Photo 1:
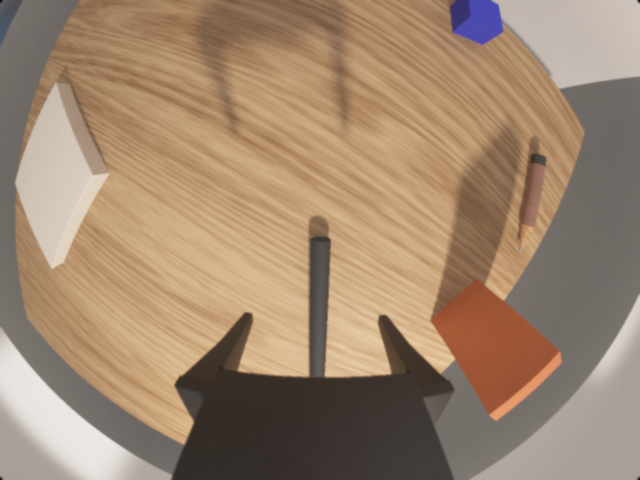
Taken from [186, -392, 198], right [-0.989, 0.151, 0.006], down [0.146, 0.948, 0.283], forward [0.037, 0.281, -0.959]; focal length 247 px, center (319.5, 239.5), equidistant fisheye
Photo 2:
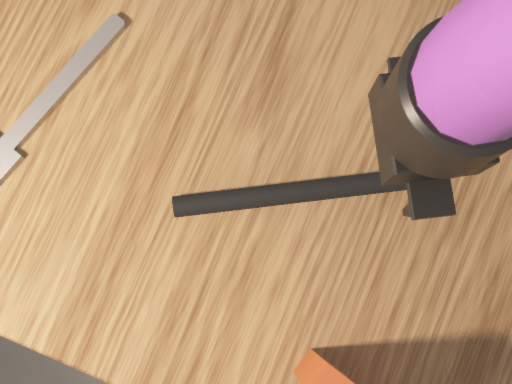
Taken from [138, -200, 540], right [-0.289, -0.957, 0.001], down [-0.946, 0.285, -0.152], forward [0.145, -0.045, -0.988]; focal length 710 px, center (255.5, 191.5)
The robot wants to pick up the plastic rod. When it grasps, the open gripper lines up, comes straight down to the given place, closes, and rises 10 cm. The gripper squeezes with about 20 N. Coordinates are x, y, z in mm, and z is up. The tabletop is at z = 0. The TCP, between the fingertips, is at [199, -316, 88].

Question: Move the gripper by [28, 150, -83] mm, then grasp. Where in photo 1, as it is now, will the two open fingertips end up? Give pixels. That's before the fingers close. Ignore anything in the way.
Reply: [283, 383] and [342, 384]

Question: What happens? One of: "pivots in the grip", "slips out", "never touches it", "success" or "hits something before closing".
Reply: success

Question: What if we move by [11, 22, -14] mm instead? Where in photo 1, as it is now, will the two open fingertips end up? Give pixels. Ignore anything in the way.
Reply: [250, 334] and [357, 337]

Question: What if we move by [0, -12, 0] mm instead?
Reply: [246, 297] and [377, 300]

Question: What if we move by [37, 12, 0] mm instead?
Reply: [203, 336] and [314, 345]

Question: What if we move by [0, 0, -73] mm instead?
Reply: [274, 265] and [358, 267]

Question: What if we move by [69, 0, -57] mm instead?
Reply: [192, 282] and [271, 288]

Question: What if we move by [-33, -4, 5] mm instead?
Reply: [311, 309] and [438, 305]

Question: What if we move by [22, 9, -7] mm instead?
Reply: [225, 325] and [338, 330]
